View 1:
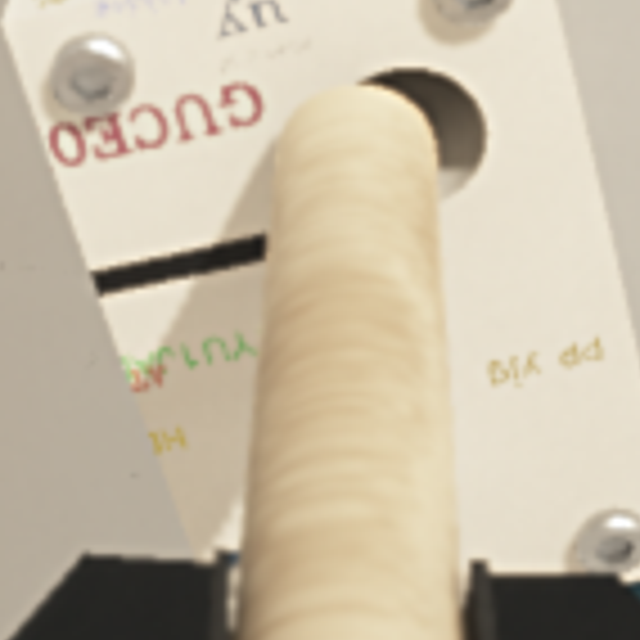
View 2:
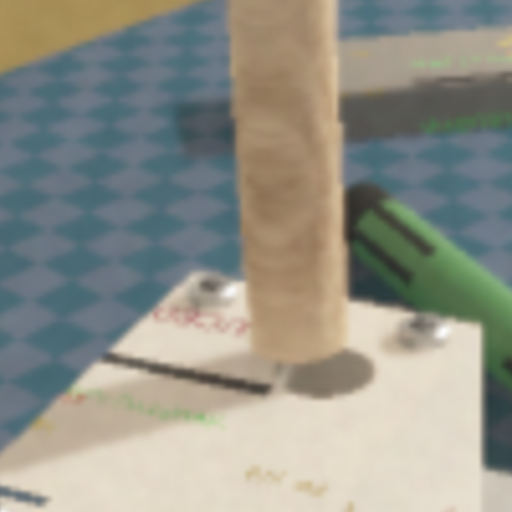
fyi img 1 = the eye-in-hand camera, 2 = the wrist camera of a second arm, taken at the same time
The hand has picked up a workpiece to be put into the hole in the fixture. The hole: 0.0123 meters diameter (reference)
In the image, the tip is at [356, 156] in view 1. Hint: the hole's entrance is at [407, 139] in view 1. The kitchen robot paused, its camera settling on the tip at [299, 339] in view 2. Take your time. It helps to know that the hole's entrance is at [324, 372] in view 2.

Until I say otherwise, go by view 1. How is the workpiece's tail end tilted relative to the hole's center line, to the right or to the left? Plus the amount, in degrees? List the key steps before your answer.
Tip at [356, 156]
50 mm back along its center line: [348, 577]
If it were straight, that would be at [378, 591]
The difference has a component of 28.6 px to the left
At about 18.88 px/mm, that's 28.6 / 18.88 = 1.5 mm
Its tail end leans asin(1.5 / 50) = 2° that way, so its tip points to the right
=> left, 2 degrees

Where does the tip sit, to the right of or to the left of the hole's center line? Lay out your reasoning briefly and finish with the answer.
Tip at [356, 156], hole at [407, 139]
Gap along the axis ≈ 3.0 mm
Pushed straight in, it lands at [354, 137]
Its miss has a component of 51.8 px to the left
Scale that way ≈ 13.24 px/mm
Offset = 51.8 / 13.24 = 3.9 mm
=> left

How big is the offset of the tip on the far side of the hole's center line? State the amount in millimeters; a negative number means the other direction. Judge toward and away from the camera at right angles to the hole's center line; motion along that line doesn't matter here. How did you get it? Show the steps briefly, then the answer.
View 1: tip at [356, 156], hole at [407, 139]
View 2: tip at [299, 339], hole at [324, 372]
Let g be the gap along the axis, d the offset away from view 1's camera, and s the offset to the right in view 1
s ≈ -3.9 mm
In view 1 it looks 0.8 mm out along the axis: 0.47 g + 0.88 d + 0.02 s = 0.8
In view 2 it looks 4.0 mm out along the axis: 0.86 g - 0.41 d - 0.3 s = 4.0
Solving: g = 3.0 mm, d = -0.6 mm
=> -0.6

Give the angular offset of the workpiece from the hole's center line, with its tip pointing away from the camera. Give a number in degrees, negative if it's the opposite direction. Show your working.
If it were straight, the workpiece would be seen about 28° from end-on
It's seen about 27° from end-on
Its tail end leans 28 - 27 = 1° nearer to the camera, so its tip points further from the camera
=> 1
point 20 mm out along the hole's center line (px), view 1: [421, 277]
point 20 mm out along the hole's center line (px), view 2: [318, 220]
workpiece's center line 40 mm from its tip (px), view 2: [281, 19]
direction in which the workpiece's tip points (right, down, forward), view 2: [-0.01, 0.87, 0.49]
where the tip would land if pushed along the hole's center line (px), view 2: [300, 361]

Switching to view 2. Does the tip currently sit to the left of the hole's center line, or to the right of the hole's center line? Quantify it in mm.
left, 2.8 mm

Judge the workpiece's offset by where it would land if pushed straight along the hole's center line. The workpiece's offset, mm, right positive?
-2.8 mm

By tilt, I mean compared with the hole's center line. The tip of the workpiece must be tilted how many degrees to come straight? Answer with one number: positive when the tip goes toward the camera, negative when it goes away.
-2°

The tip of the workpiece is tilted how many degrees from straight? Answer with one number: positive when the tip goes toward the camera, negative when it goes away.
+2°
